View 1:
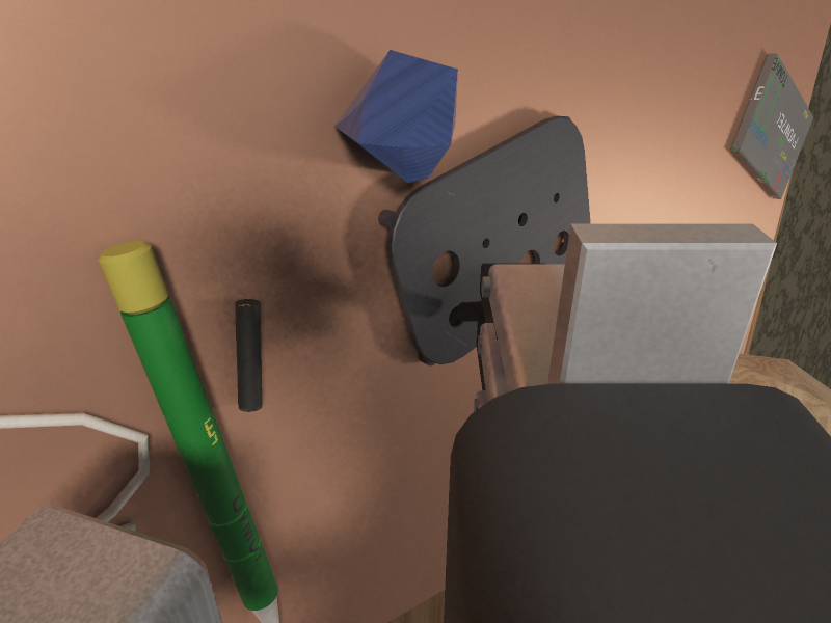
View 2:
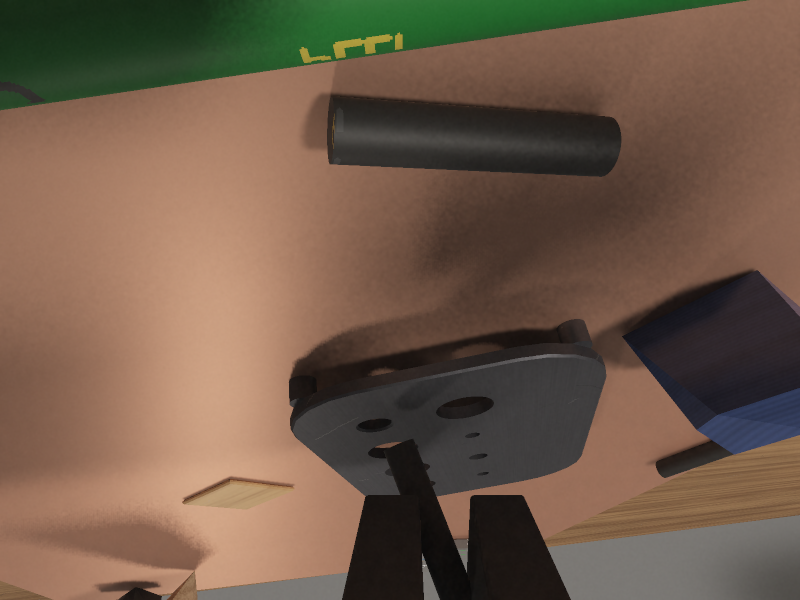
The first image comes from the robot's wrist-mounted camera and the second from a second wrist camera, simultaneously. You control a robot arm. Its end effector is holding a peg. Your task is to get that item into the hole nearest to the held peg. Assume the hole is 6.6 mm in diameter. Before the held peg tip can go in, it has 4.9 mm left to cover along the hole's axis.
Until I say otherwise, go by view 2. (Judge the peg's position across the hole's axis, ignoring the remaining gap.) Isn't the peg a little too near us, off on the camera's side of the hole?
Yes
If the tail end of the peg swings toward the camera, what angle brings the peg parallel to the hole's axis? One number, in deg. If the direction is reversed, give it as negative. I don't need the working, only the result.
13
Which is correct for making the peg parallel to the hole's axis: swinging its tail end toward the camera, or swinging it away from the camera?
Toward
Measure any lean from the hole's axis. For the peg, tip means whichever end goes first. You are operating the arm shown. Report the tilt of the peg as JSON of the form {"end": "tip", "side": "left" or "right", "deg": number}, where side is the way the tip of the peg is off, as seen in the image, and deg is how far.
{"end": "tip", "side": "left", "deg": 14}
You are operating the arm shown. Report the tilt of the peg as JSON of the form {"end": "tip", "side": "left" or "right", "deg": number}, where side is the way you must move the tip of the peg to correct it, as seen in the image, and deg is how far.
{"end": "tip", "side": "right", "deg": 14}
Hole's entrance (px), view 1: [457, 316]
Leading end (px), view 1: [463, 311]
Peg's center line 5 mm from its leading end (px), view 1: [476, 311]
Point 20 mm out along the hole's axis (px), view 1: [504, 336]
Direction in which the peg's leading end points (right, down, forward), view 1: [-0.74, 0.03, 0.67]
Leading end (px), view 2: [398, 444]
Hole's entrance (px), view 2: [375, 425]
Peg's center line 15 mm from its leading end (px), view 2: [429, 525]
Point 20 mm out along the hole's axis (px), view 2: [387, 535]
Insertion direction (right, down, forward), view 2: [-0.13, -0.84, 0.52]
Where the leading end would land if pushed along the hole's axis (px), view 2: [395, 419]
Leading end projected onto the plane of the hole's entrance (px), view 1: [452, 307]
